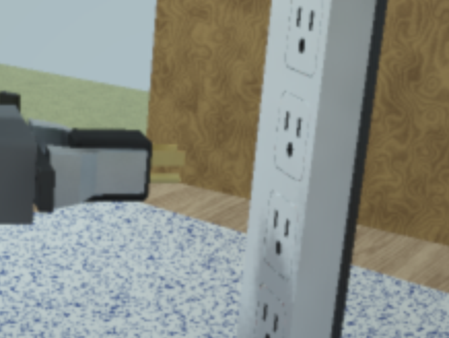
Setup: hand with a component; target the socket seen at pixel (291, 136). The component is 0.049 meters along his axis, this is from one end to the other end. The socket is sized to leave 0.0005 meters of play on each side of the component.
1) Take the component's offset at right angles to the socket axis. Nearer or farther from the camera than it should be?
farther

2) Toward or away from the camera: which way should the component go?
Toward the camera

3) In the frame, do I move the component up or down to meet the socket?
up

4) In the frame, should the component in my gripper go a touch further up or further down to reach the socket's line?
up
